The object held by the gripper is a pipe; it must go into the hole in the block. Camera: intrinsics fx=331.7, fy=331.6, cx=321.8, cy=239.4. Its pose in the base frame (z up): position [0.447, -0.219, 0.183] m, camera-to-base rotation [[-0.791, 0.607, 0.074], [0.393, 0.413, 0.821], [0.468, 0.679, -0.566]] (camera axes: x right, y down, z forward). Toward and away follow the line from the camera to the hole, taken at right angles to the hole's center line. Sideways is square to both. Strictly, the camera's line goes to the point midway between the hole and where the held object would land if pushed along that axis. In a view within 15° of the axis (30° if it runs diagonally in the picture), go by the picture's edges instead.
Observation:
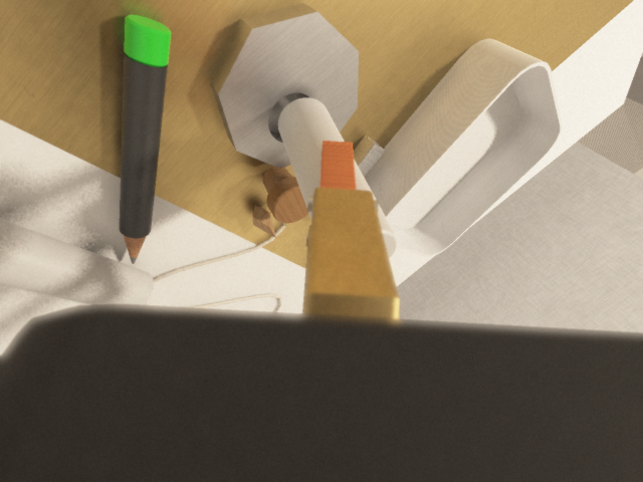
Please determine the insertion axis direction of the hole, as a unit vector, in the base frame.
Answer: [0.00, 0.00, -1.00]

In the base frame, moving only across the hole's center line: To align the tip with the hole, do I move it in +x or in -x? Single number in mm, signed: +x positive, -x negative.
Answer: 4

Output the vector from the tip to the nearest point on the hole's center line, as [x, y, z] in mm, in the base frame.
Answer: [3.6, -2.1, 0.0]

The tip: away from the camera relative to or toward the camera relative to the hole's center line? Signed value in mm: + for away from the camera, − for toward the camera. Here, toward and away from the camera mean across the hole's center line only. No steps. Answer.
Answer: 3

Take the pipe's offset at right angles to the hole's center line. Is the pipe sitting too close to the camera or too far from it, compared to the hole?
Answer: Too far

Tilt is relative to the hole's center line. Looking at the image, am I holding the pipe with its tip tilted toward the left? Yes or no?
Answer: No

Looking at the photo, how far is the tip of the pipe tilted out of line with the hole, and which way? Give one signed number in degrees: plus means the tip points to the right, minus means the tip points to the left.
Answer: 11°

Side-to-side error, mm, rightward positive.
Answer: 3 mm

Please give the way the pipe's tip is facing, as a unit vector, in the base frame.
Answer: [-0.19, 0.05, -0.98]
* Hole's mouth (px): (293, 119)
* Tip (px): (303, 122)
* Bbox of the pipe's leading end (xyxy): [278, 97, 328, 144]
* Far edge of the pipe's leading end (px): (317, 138)
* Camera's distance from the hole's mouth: 20.9 cm
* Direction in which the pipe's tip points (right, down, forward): [-0.28, -0.76, 0.58]
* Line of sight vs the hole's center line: 37 deg
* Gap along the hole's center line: 6 mm
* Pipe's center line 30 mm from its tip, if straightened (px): (328, 149)
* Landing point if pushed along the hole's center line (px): (299, 118)
